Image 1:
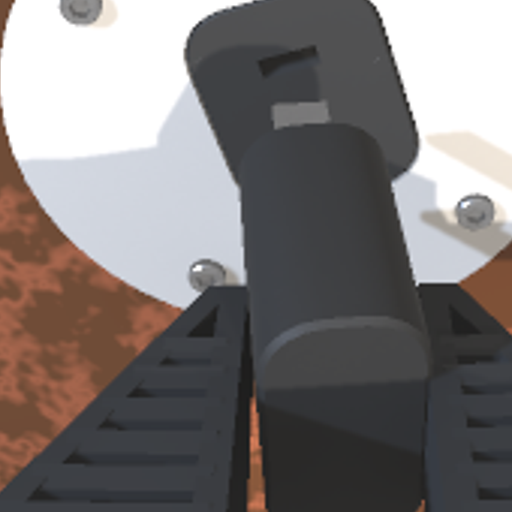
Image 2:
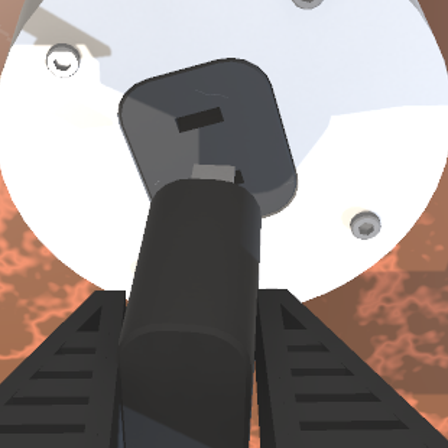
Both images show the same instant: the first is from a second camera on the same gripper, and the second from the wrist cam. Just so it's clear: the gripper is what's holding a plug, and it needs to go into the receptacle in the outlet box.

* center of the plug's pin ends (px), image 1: [300, 150]
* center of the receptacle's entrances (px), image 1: [304, 102]
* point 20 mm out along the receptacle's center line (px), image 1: [302, 194]
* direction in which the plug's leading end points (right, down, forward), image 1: [-0.11, -0.61, 0.79]
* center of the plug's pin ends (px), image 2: [214, 202]
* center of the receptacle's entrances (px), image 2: [210, 151]
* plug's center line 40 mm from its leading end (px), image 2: [189, 382]
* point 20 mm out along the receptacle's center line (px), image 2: [213, 222]
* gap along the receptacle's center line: 12.8 mm
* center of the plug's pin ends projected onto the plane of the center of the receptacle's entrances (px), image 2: [212, 157]
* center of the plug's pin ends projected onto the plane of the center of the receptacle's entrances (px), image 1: [301, 94]

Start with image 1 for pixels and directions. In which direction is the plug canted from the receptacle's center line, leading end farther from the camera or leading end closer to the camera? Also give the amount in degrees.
closer, 0.6 degrees

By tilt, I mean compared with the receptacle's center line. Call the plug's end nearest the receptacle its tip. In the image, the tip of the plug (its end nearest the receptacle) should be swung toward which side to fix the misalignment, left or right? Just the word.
right

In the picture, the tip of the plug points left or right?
left

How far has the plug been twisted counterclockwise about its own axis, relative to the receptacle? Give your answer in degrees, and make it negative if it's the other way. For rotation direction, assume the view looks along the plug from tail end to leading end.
-16.4

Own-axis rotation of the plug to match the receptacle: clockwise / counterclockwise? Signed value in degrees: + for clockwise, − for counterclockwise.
-16.4

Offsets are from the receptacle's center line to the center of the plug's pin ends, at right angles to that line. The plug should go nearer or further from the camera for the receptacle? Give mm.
Further, 1.2 mm.
